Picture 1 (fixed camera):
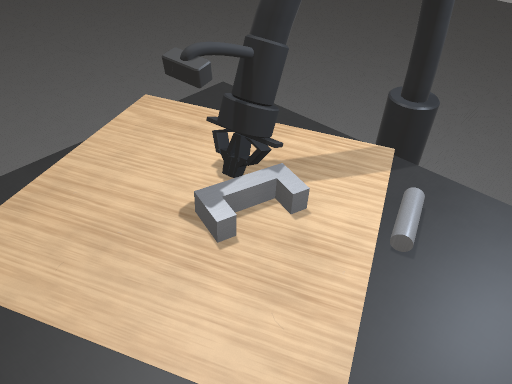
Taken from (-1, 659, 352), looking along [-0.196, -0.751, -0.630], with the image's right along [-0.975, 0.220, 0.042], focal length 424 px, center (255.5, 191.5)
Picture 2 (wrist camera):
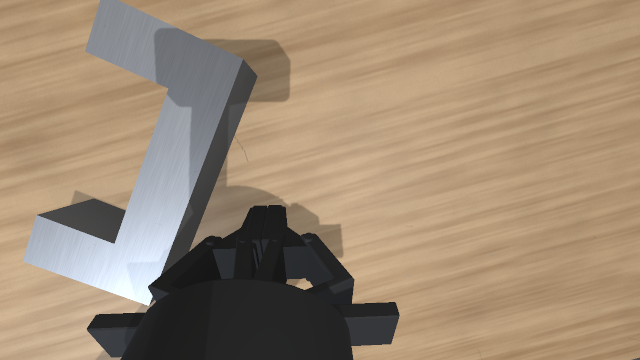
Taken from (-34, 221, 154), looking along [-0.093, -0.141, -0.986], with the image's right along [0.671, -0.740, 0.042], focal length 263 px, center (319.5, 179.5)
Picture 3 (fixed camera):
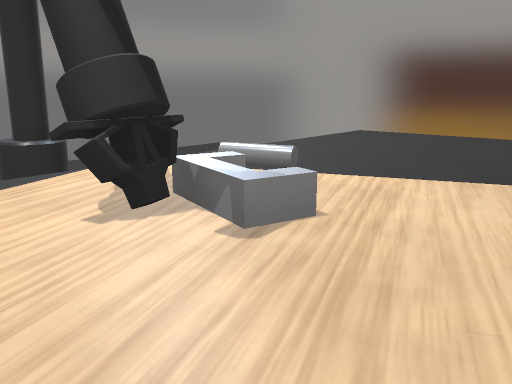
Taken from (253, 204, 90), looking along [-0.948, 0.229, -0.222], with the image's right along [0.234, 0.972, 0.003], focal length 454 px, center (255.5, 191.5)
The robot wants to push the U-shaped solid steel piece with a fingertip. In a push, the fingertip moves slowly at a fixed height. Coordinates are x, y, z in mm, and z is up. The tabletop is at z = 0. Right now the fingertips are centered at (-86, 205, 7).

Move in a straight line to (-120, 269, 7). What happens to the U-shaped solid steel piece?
It slides, and turns clockwise by about 40° (seen from above).
